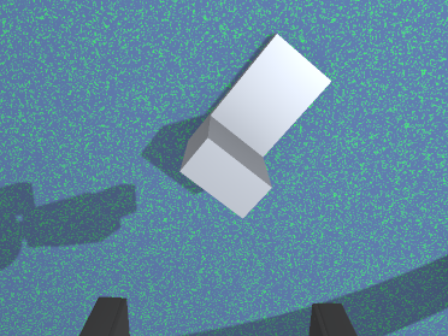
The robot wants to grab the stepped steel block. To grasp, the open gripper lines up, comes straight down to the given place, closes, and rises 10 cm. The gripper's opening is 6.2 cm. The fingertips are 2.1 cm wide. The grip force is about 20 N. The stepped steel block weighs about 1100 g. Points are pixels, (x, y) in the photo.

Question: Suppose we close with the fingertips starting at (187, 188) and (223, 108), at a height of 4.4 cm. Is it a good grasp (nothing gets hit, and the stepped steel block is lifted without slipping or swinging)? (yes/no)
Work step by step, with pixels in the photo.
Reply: Way in: clear.
The fingers overlap it by 2.6 cm from their tips.
Width at the pads: 3.2 cm
Once gripped, the pads press on it about 10° from head-on.
Weight: about 1100 g
Center of mass: (237, 143), 2.4 cm horizontally from the middle of where it's gripped
That's more twist than the pads can resist.
Answer: no
